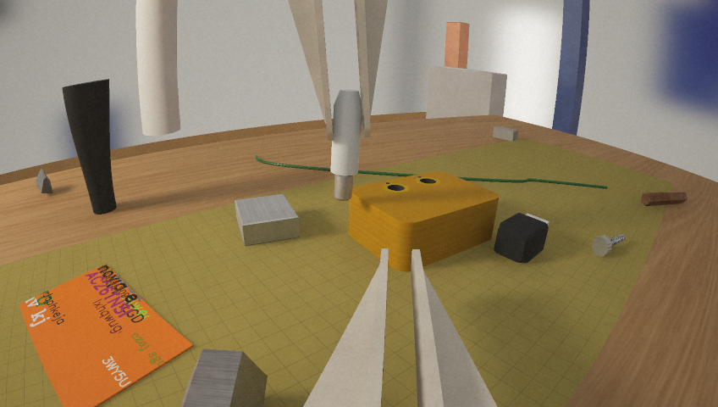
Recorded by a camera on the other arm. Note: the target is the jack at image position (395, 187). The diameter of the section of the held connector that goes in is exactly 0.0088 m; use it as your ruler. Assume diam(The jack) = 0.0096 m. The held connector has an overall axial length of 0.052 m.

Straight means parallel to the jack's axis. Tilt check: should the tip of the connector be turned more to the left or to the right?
right

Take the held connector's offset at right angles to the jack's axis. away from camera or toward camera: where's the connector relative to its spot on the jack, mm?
toward camera, 24.5 mm

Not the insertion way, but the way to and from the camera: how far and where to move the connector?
24.5 mm farther from the camera

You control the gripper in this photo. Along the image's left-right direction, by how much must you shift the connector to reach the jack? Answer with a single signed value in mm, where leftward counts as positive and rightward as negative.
-27.2 mm

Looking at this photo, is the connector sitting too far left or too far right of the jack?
It's sitting too far left.
